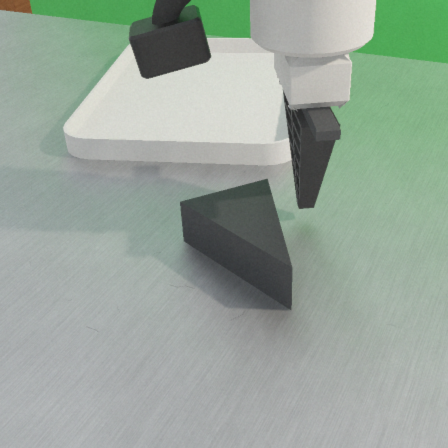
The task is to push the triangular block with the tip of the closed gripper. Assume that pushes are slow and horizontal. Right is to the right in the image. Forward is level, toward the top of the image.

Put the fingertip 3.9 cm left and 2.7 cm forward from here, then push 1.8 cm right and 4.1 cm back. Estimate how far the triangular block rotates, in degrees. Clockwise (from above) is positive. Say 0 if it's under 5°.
31
